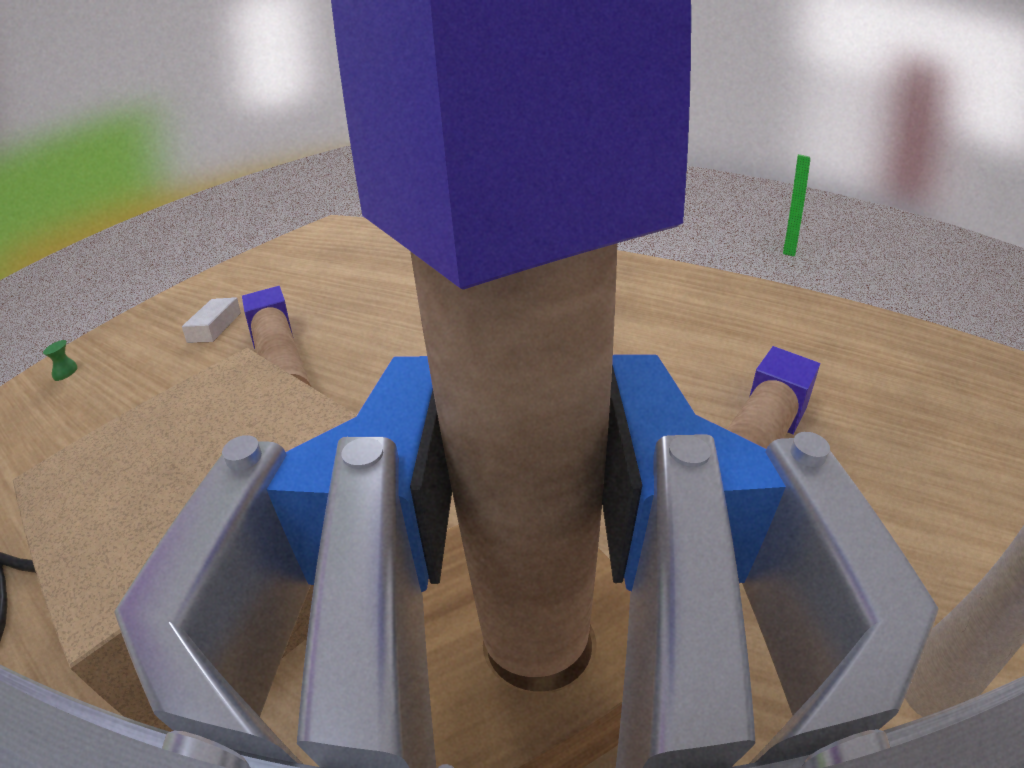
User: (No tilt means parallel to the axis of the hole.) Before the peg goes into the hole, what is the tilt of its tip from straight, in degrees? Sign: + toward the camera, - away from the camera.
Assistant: -3°

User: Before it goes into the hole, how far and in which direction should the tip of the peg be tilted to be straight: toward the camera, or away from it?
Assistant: 3° toward the camera

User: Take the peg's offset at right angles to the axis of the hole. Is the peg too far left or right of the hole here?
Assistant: left

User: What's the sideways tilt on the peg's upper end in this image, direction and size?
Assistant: Left, 2°

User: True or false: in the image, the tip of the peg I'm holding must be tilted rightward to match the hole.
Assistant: False

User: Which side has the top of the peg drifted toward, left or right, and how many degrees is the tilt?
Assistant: Left, 2°

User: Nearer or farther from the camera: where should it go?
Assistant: farther

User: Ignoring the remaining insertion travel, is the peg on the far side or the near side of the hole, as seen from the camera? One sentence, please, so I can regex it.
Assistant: It is on the near side.

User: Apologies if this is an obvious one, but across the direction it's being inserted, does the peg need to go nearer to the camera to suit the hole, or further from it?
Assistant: further
